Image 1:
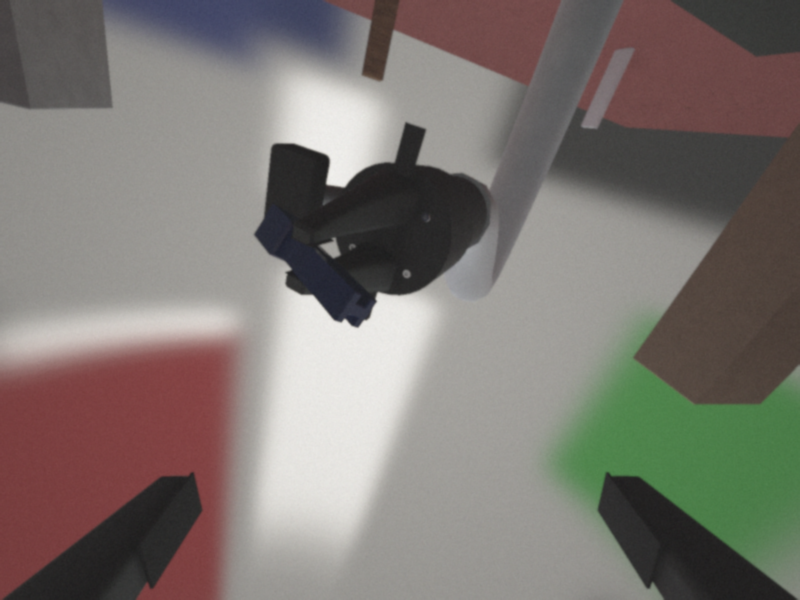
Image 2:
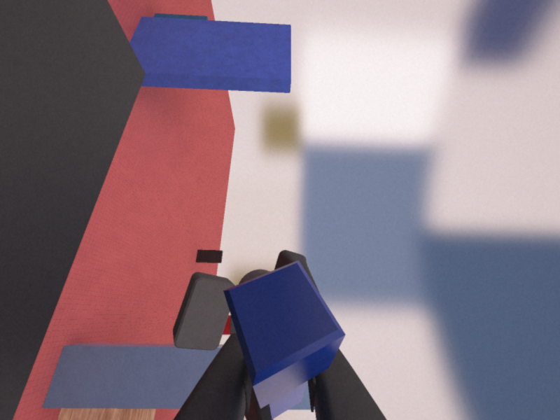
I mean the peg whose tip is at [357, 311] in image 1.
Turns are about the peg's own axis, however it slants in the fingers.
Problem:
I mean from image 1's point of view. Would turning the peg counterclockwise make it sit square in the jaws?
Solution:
yes

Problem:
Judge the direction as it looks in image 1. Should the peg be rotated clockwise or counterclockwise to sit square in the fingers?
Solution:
counterclockwise
